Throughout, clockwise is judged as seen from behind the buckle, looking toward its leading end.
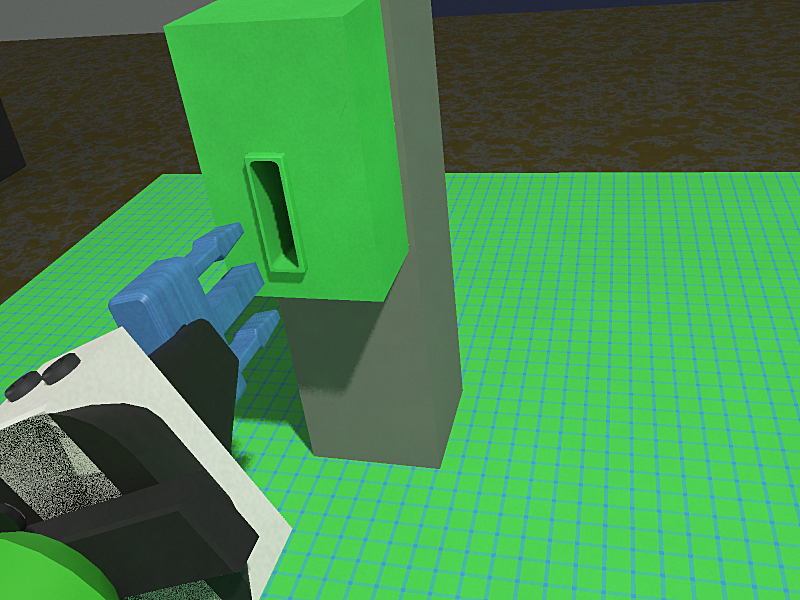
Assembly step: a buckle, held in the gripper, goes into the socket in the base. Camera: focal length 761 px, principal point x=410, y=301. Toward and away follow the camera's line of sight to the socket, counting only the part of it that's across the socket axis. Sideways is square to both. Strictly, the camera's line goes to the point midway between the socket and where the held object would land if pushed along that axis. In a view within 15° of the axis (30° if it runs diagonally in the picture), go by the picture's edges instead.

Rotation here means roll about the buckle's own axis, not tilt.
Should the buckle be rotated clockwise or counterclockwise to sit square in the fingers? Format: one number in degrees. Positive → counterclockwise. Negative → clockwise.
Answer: +13

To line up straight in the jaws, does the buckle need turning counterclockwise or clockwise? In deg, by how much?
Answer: counterclockwise, 13°
